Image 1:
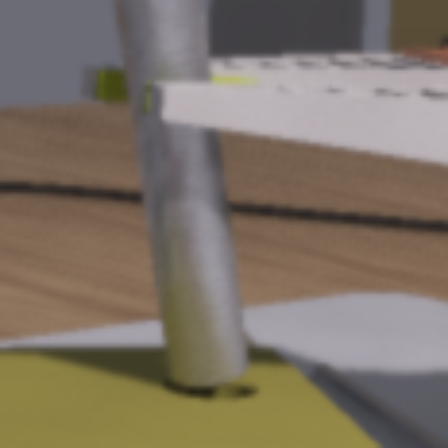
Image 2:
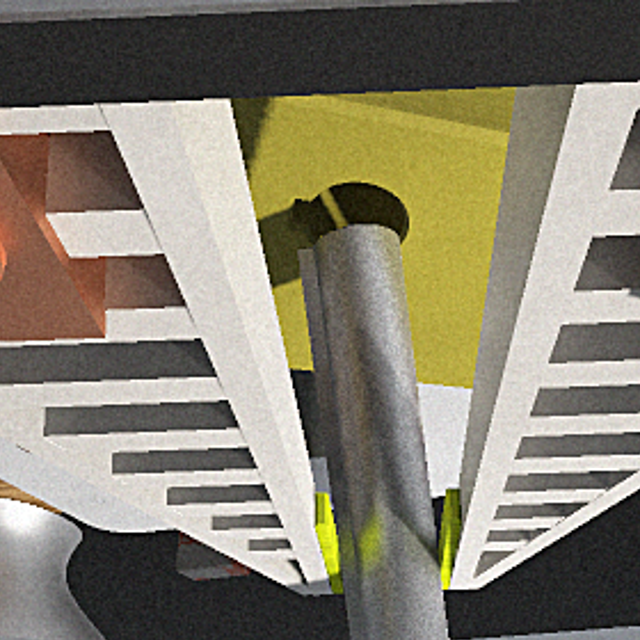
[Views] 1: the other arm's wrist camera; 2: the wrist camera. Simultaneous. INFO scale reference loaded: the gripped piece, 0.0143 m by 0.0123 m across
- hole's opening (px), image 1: (210, 387)
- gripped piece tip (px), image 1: (208, 369)
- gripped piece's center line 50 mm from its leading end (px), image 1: (165, 54)
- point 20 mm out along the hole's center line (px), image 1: (217, 257)
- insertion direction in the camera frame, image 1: [-0.04, 0.95, 0.30]
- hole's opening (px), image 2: (356, 224)
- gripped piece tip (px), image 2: (355, 245)
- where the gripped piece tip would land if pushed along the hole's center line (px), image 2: (355, 227)
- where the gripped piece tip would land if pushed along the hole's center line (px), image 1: (207, 387)
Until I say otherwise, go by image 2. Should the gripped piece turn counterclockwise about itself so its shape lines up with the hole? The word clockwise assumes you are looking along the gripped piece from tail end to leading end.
no
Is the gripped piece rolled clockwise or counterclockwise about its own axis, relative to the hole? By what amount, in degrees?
counterclockwise, 14.4 deg
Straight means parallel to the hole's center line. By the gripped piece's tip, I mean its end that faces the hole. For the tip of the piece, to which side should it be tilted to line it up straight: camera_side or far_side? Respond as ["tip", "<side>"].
["tip", "far_side"]
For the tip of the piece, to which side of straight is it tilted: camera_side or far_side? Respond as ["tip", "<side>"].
["tip", "camera_side"]
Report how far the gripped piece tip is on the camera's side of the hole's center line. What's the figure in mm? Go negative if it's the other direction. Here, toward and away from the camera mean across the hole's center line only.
0
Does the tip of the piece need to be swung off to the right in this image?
Yes.
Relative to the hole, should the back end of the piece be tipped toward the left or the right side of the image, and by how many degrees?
Toward the left side, 6.8 degrees
